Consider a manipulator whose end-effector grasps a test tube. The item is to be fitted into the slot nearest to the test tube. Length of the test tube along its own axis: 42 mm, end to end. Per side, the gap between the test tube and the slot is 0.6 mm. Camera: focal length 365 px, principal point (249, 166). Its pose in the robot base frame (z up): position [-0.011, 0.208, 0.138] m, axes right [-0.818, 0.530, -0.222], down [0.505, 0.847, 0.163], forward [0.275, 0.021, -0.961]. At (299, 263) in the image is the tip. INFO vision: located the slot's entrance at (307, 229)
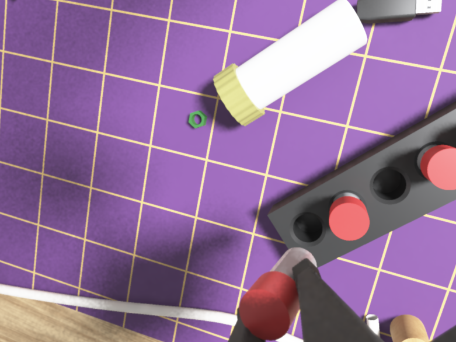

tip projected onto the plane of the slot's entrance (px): (307, 229)
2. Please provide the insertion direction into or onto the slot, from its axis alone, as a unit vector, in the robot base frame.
[0.00, 0.00, -1.00]
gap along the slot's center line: 46 mm
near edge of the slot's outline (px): (310, 215)
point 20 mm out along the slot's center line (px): (304, 242)
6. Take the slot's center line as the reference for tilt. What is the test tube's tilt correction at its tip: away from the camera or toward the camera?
The tip needs 4° away from the camera.
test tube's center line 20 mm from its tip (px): (285, 284)
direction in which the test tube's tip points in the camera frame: [0.41, -0.18, 0.89]
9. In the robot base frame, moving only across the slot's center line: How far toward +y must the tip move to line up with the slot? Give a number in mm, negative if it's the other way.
0
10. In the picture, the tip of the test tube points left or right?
right
